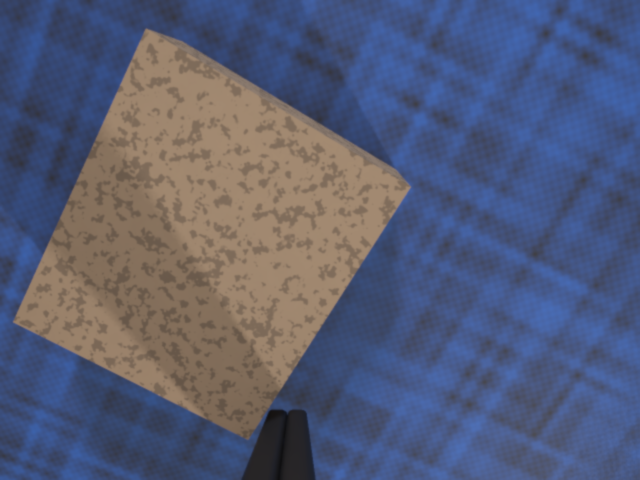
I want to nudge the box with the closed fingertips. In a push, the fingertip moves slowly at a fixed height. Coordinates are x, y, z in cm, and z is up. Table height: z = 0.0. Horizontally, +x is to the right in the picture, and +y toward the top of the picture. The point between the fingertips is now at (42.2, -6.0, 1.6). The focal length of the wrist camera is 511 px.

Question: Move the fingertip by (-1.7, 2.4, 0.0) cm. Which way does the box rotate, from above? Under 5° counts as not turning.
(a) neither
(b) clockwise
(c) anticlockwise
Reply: b

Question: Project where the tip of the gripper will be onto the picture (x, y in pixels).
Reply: (212, 344)
